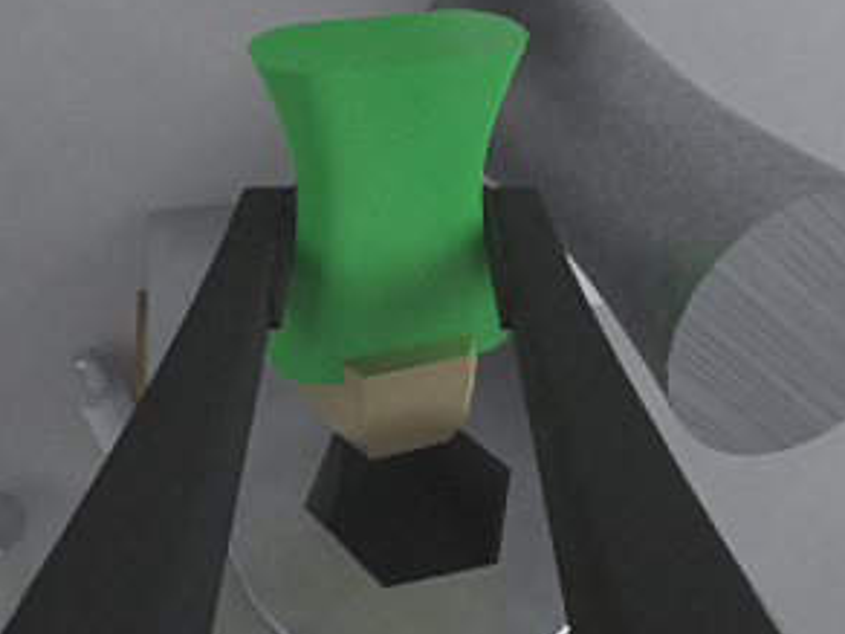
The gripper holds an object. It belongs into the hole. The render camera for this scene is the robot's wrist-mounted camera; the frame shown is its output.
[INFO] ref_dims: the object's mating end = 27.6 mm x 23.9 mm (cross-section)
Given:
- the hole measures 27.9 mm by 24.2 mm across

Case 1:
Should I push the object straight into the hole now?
Not yet. Swing the object's tail end 4.6 degrees right, pivoting on its tip. Move the object 4.2 mm right and 6.7 mm closer to the camera. Then guide it straight in.
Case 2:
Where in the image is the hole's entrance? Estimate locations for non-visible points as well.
(411, 487)
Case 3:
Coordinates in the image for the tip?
(390, 398)
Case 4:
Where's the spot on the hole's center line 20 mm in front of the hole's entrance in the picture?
(424, 369)
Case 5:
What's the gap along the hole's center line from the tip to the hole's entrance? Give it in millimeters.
8.3 mm
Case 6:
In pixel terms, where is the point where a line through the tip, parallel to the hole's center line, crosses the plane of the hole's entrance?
(386, 444)
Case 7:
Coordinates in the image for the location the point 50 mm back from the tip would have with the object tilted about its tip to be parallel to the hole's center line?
(422, 77)
